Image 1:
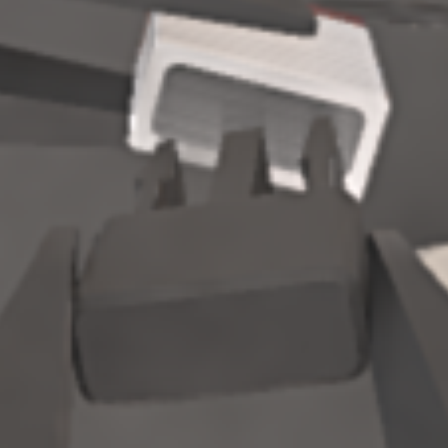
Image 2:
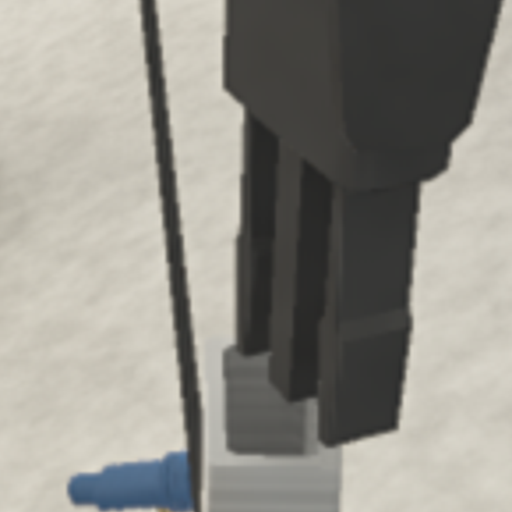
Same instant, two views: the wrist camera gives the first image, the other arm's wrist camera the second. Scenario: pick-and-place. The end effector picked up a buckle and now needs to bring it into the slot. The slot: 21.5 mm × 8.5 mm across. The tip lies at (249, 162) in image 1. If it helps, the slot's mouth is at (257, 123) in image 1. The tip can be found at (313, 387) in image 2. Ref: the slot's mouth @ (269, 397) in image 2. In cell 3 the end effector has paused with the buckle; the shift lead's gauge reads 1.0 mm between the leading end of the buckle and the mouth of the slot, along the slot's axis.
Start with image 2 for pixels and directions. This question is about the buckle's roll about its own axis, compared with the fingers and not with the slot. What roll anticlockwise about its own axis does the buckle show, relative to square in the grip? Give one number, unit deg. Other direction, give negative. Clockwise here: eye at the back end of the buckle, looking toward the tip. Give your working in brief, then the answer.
Across its tip, its midline runs from (277, 396) to (349, 378)
Square in the fingers, that would run from (274, 392) to (352, 382)
So it's rolled about 11° anticlockwise
Answer: 11
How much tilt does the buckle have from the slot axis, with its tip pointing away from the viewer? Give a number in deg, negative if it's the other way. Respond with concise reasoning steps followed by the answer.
Tip at (313, 387)
20 mm back along its center line: (326, 190)
If it were straight, that would be at (324, 182)
The difference has a component of 7.2 px toward the viewer
At about 4.28 px/mm, that's 7.2 / 4.28 = 1.7 mm
Its back end leans asin(1.7 / 20) = 5° that way, so its tip points away from the viewer
Answer: 5
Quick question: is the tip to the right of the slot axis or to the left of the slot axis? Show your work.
Tip at (313, 387), slot at (269, 397)
Gap along the axis ≈ 1.0 mm
Pushed straight in, it lands at (313, 396)
Its miss has a component of 43.4 px to the right
Scale that way ≈ 10.86 px/mm
Offset = 43.4 / 10.86 = 4.0 mm
Answer: Right
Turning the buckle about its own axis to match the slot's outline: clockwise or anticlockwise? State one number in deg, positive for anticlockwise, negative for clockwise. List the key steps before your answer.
Across its tip, its midline runs from (277, 396) to (349, 378)
Matched to the slot, that would run from (273, 387) to (354, 388)
So it's rolled about 25° anticlockwise
Answer: -25
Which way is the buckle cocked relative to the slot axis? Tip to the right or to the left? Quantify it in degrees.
0°
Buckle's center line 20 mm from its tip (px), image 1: (236, 230)
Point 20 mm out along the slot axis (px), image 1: (263, 191)
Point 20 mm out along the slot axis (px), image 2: (278, 193)
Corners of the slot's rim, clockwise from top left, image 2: (222, 344), (309, 345), (323, 456), (225, 455)
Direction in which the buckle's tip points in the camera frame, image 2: [0.01, 0.84, 0.54]
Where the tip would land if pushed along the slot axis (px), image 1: (249, 158)
